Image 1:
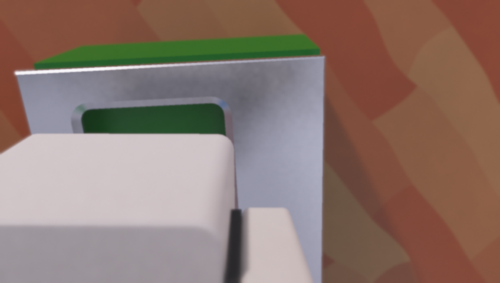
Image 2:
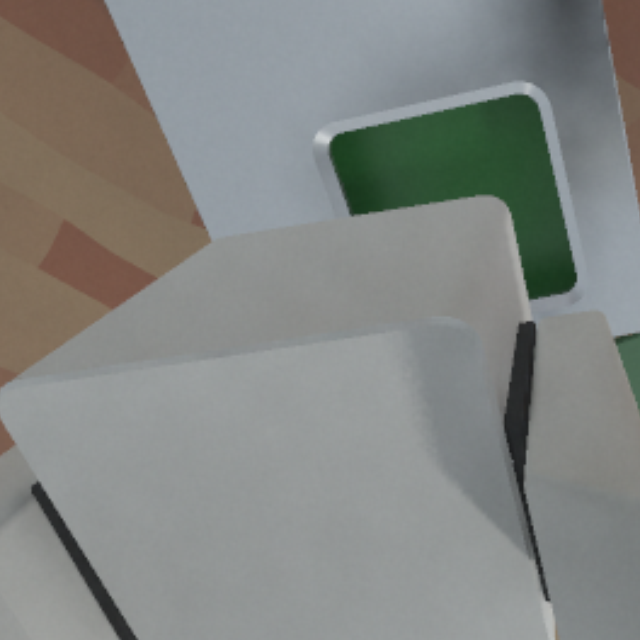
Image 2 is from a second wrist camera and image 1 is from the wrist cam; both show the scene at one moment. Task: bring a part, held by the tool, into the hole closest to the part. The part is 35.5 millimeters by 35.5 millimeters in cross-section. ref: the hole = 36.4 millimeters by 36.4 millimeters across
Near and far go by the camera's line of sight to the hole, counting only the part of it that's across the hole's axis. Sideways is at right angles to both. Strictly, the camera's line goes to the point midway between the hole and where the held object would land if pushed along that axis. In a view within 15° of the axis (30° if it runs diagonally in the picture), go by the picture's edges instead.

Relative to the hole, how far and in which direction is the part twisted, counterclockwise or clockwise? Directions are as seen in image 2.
It's twisted 3° clockwise.
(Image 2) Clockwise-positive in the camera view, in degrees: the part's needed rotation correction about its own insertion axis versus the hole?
-3°
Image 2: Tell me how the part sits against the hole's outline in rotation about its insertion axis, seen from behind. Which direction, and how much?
Clockwise, 3 degrees
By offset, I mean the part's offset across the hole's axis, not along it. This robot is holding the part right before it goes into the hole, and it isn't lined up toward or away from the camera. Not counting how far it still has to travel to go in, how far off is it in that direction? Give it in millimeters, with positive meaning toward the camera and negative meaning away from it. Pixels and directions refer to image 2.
-6.4 mm
